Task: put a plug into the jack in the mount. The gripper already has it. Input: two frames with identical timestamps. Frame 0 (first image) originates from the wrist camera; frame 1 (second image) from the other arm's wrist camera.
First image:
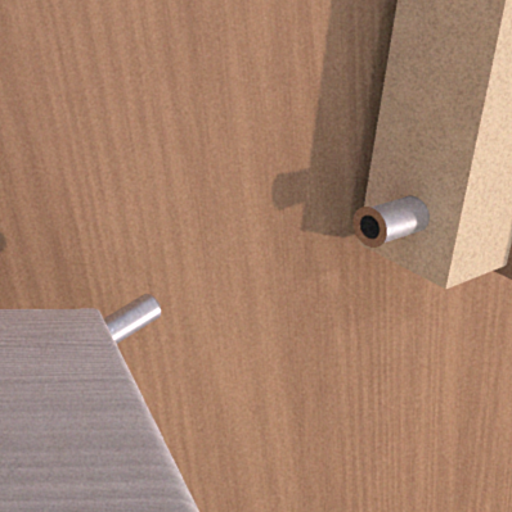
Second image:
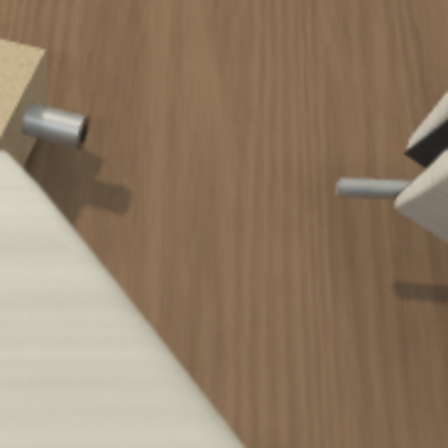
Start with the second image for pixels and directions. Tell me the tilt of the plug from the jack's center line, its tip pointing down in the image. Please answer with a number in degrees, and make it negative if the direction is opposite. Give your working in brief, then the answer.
Tip at (337, 187)
10 mm back along its center line: (388, 189)
If it were straight, that would be at (388, 200)
The difference has a component of 10.4 px up in the image
At about 5.06 px/mm, that's 10.4 / 5.06 = 2.1 mm
Its back end leans asin(2.1 / 10) = 12° that way, so its tip points down in the image
Final answer: 12
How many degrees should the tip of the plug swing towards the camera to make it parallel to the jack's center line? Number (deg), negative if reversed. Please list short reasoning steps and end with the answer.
If it were straight, the plug would be seen about 88° from end-on
It's seen about 96° from end-on
Its back end leans 96 - 88 = 8° farther from the camera, so its tip points closer to the camera
Final answer: -8
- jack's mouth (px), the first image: (369, 227)
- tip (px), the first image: (155, 303)
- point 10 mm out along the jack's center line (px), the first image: (333, 238)
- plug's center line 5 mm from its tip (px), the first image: (127, 320)
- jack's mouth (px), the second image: (83, 132)
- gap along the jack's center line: 54.5 mm
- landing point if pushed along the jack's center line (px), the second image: (80, 122)
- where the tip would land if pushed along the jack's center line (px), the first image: (396, 227)
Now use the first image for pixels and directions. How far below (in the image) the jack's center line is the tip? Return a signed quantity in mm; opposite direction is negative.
1.5
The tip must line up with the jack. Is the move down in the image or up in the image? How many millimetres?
1.5 mm up
